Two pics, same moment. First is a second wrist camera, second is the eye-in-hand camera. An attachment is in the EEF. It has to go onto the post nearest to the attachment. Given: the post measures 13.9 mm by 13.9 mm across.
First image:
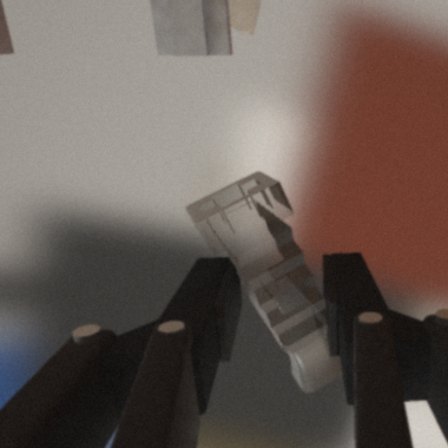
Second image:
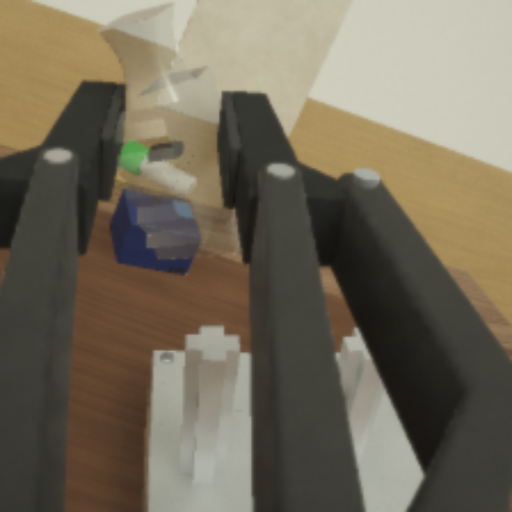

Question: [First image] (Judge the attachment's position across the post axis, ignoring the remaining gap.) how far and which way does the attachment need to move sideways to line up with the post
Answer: 4 mm left

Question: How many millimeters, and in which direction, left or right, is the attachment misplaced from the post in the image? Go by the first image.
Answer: 4 mm, right

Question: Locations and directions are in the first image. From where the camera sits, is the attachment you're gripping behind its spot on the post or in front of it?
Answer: Behind

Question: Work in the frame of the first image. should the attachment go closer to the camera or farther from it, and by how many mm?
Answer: closer to the camera, 5 mm

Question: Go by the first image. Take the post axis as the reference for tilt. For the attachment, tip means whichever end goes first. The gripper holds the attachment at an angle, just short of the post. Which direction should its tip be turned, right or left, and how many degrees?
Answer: Right, 21 degrees

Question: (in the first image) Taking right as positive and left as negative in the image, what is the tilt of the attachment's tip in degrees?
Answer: -21°

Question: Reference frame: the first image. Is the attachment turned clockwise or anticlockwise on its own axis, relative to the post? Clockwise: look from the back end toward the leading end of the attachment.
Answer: clockwise

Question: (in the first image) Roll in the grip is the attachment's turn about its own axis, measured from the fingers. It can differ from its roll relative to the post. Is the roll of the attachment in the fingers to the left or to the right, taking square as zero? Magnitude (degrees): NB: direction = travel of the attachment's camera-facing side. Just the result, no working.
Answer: 19° right
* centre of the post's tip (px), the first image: [196, 54]
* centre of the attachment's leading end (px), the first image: [229, 194]
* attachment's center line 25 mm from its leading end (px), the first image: [274, 281]
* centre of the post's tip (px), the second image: [213, 342]
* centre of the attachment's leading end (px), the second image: [208, 232]
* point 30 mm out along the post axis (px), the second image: [222, 248]
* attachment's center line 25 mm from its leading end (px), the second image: [177, 142]
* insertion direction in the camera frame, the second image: [-0.11, 0.94, 0.33]
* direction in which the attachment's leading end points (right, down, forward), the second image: [0.25, 0.91, 0.34]
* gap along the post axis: 31 mm
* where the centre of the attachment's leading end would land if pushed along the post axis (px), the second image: [200, 329]
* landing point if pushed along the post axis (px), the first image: [216, 53]

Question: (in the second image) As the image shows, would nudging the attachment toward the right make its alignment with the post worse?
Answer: No

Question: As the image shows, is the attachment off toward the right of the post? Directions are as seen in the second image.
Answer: No
